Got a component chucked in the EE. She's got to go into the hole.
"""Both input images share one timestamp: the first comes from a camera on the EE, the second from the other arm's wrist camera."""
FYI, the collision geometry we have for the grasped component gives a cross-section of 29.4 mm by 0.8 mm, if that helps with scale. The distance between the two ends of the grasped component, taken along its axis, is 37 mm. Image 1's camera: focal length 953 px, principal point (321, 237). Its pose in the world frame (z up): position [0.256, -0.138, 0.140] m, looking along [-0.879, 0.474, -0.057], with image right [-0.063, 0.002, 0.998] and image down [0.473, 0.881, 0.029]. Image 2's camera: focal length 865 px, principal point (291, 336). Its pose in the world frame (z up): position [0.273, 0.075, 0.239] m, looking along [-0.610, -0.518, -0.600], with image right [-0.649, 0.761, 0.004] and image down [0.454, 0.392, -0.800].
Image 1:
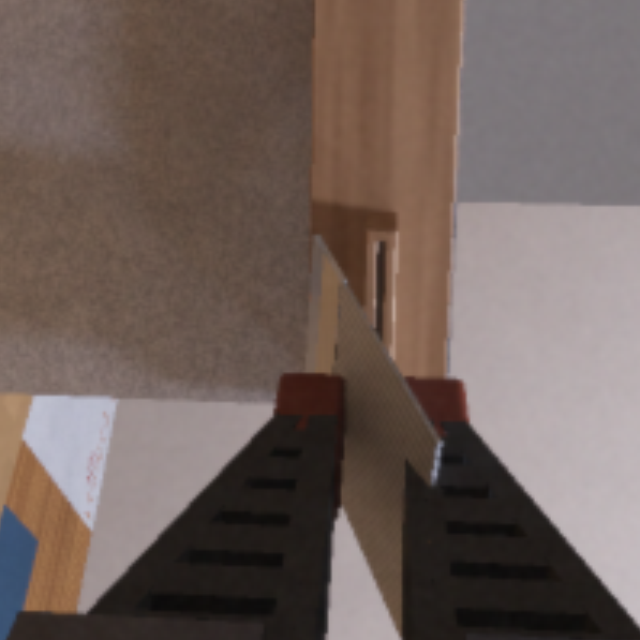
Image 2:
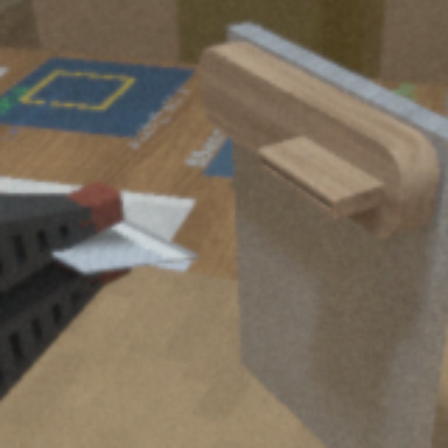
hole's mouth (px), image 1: (378, 329)
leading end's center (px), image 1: (310, 332)
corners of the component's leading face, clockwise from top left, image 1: (313, 238), (319, 238), (307, 415), (302, 416)
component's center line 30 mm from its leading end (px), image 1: (397, 504)
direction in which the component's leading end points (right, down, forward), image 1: [-0.31, -0.51, 0.80]
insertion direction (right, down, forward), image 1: [0.06, -0.23, 0.97]
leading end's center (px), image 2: (155, 235)
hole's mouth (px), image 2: (294, 183)
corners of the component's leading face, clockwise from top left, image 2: (114, 213), (198, 255), (198, 258), (114, 216)
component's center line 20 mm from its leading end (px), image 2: (95, 240)
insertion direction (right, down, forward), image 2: [0.83, -0.34, 0.45]
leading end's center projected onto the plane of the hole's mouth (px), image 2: (271, 198)
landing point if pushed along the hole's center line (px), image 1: (325, 265)
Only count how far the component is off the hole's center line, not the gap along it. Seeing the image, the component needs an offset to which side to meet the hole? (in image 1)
The right
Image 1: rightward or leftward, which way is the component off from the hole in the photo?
leftward
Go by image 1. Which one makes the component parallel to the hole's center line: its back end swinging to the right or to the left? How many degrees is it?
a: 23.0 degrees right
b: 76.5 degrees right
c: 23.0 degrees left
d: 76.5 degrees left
c
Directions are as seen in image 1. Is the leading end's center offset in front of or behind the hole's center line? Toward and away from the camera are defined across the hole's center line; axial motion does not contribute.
in front
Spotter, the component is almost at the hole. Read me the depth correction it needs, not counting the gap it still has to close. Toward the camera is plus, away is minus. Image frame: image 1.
-10.0 mm
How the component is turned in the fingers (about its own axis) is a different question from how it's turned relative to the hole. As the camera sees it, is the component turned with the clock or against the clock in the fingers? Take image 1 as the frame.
with
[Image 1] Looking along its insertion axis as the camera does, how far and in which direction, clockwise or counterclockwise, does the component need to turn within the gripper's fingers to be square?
It needs to turn 3.8° counterclockwise in the fingers.
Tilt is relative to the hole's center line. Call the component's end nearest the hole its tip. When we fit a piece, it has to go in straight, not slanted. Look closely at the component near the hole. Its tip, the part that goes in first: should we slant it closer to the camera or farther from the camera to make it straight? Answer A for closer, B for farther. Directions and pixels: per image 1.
B
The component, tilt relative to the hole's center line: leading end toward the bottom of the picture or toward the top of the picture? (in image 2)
down
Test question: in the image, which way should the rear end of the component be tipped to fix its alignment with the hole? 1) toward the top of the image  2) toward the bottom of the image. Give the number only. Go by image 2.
2
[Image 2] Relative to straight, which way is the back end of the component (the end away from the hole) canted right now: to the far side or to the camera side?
Camera side
